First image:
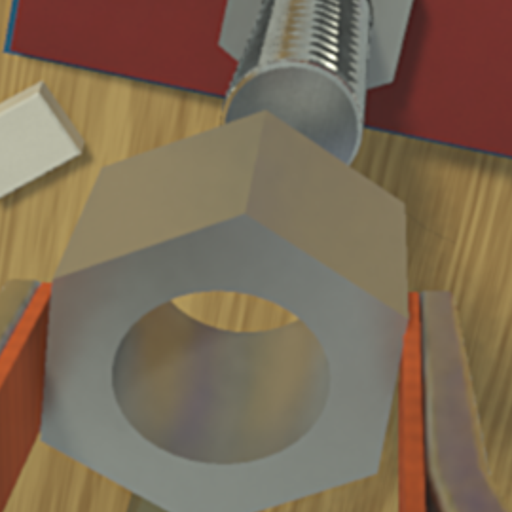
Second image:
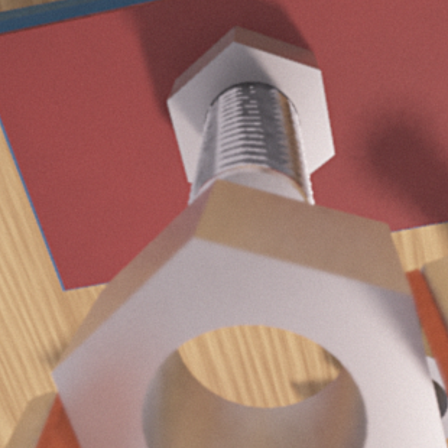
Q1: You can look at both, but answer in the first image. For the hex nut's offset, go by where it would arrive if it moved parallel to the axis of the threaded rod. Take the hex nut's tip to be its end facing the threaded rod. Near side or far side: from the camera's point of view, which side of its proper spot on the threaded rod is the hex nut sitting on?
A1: Far side
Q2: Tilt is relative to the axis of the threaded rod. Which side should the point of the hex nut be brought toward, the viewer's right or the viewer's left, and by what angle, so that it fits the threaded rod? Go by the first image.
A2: The viewer's right, 2°
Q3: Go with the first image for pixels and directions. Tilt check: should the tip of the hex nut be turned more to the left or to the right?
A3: right
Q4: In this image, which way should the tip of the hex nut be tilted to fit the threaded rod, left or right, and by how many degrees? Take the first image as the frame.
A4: Right, 2 degrees
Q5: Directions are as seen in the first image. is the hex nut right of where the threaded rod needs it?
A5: no
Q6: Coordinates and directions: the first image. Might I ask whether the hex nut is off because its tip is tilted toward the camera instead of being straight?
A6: Yes
